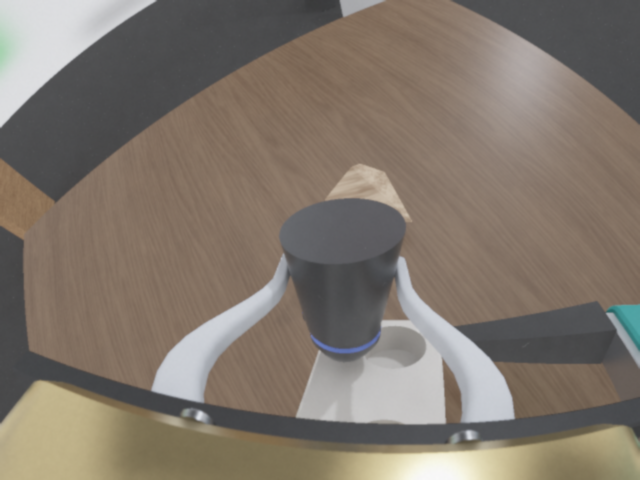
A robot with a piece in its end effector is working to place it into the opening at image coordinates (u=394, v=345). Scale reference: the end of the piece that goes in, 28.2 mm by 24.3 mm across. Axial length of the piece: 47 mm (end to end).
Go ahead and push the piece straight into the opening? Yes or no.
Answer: No. Tilt the piece's rear end 4° to the left and 7° further from the camera, pivoting on its tip. Turn it 24° anticlockwise, as seen from its rear end. Move the piece 17.6 mm to the right and 4.3 mm further from the camera. Then push it straight in.
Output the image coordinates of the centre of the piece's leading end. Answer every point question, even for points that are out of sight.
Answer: [345, 342]
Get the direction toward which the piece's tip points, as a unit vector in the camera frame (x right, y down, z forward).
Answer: [0.05, 0.86, 0.52]
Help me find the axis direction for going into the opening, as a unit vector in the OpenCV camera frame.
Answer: [0.11, 0.91, 0.40]
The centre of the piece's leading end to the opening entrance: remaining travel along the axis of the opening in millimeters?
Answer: 6.7 mm
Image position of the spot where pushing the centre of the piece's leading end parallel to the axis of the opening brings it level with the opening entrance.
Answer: [346, 355]
